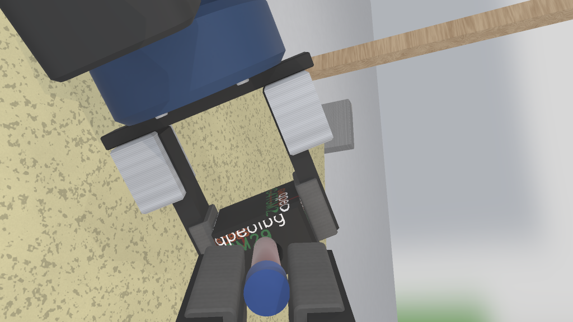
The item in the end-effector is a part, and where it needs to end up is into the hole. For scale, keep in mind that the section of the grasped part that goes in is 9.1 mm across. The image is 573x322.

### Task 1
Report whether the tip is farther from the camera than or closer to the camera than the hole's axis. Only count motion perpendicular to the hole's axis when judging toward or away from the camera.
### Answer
Closer
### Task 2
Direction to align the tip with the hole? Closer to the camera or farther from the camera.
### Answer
Farther
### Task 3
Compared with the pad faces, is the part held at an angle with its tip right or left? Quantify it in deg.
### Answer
Left, 1°
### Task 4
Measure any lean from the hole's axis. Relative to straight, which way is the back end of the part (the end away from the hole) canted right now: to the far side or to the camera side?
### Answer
Camera side
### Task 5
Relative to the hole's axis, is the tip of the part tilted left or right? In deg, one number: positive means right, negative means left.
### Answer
-1
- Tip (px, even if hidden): [265, 248]
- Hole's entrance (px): [269, 254]
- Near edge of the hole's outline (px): [269, 241]
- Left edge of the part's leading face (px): [255, 248]
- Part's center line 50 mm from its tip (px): [266, 276]
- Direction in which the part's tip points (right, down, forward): [-0.06, 0.05, 1.00]
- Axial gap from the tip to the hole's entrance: 8.6 mm
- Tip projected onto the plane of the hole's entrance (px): [265, 238]
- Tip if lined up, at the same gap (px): [269, 264]
